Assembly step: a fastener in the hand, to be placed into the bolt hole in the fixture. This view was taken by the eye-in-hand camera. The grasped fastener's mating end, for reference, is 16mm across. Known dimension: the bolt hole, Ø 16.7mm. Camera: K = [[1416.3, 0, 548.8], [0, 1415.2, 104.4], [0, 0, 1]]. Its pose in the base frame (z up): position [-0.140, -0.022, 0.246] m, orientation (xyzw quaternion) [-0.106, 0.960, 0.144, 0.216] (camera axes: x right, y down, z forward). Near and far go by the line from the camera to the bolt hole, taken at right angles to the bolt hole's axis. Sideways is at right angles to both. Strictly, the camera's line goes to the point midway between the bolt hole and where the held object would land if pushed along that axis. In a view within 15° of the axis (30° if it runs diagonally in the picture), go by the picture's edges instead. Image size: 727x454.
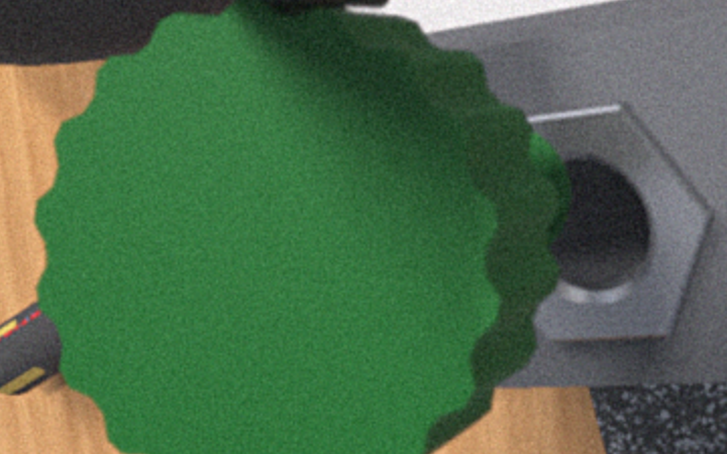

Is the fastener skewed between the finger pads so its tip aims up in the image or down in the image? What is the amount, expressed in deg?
0 deg
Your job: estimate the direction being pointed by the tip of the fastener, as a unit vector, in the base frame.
[0.12, 0.24, -0.96]
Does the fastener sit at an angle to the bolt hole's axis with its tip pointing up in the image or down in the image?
down
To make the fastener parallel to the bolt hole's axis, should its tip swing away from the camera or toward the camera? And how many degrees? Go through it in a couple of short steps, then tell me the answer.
Tip at [506, 192]
50 mm back along its center line: [306, 244]
If it were straight, that would be at [221, 363]
The difference has a component of 118.9 px toward the camera
At about 9.18 px/mm, that's 118.9 / 9.18 = 13.0 mm
Its back end leans asin(13.0 / 50) = 15° that way, so its tip points away from the camera
Answer: 15 deg toward
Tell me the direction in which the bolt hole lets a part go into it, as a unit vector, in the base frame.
[0.00, 0.00, -1.00]
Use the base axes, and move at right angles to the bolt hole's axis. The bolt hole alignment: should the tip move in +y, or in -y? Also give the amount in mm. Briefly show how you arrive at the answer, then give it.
Move down in the image ≈ 8.4 mm, along [-0.73, 0.68, 0.00]
Move away from the camera ≈ 0.4 mm, along [0.68, 0.73, 0.00]
y: 8.4 × 0.68 + 0.4 × 0.73 = 6.0 mm
Answer: 6.0 mm +y
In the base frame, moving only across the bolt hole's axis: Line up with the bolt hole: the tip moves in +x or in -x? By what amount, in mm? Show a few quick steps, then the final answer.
Move down in the image ≈ 8.4 mm, along [-0.73, 0.68, 0.00]
Move away from the camera ≈ 0.4 mm, along [0.68, 0.73, 0.00]
x: 8.4 × -0.73 + 0.4 × 0.68 = -5.9 mm
Answer: 5.9 mm -x
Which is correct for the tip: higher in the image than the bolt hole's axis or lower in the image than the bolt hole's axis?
higher
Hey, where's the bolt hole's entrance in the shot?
[582, 228]
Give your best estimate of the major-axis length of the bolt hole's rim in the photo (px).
140
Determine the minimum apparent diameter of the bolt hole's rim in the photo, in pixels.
118
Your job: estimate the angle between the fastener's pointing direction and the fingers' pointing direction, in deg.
0
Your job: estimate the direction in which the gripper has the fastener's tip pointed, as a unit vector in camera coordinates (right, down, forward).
[0.29, -0.03, 0.96]
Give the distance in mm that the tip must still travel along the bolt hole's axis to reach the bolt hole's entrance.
9.9 mm
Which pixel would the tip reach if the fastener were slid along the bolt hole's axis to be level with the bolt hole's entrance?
[545, 168]
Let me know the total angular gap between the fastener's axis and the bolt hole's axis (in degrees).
16
